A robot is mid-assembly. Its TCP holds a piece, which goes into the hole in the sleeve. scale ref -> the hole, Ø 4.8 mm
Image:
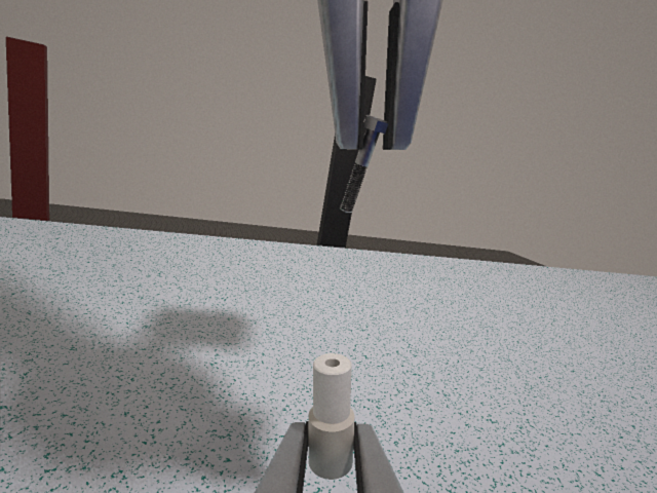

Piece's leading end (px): [346, 210]
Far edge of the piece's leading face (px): [346, 208]
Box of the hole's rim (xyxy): [325, 358, 339, 366]
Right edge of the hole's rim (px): [340, 363]
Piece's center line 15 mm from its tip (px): [362, 161]
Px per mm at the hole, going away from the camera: 1.7
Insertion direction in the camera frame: [-0.01, 0.97, 0.24]
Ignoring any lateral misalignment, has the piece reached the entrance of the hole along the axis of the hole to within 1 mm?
No
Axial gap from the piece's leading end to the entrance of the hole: 49 mm
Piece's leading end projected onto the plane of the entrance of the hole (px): [342, 357]
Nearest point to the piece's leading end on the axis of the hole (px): [335, 211]
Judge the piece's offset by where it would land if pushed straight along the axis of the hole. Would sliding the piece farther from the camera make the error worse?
Yes
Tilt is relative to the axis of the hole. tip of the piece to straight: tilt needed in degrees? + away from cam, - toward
-9°
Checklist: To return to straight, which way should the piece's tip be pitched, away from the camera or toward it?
The tip should be pitched 9° toward the camera.
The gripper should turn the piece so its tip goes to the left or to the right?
So the tip goes to the right.
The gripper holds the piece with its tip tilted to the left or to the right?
The tip is tilted to the left.
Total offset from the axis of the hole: 5 mm
